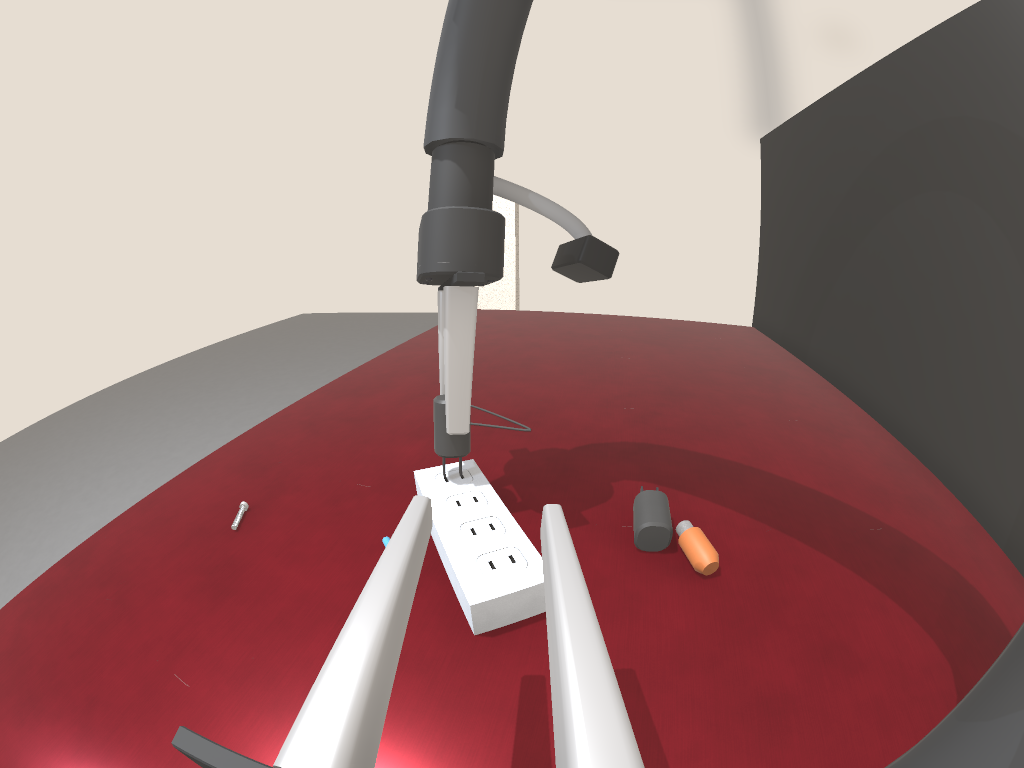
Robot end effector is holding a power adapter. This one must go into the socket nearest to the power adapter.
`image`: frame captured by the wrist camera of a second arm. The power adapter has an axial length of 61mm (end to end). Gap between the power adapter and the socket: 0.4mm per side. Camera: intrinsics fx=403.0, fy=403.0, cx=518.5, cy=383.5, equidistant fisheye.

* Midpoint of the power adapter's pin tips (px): (452, 475)
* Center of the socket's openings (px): (454, 478)
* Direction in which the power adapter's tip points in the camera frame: [-0.03, 0.99, 0.16]
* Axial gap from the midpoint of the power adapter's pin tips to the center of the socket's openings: 2.4 mm
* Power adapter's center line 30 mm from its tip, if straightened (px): (449, 441)
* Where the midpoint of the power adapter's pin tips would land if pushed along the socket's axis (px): (452, 478)

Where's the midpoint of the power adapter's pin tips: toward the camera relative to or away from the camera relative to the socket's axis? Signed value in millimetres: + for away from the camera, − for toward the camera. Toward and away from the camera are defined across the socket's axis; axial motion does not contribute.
-0.2

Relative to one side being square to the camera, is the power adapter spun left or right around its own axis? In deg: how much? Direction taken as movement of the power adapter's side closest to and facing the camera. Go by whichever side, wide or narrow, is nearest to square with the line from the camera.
Right, 7°

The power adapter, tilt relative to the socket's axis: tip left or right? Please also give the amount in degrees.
Left, 4°

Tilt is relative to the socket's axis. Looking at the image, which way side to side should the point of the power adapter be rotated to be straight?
Right

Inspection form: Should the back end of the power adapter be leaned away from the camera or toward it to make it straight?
The back end should be leaned 11° toward the camera.

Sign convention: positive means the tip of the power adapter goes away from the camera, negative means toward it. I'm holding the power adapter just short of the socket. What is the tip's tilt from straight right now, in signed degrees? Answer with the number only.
-11

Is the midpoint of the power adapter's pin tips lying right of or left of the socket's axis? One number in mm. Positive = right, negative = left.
-1.0

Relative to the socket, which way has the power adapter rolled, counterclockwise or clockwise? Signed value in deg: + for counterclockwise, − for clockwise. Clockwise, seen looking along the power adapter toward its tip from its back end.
-8

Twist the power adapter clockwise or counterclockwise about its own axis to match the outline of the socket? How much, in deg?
Counterclockwise, 8°
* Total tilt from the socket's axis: 11°
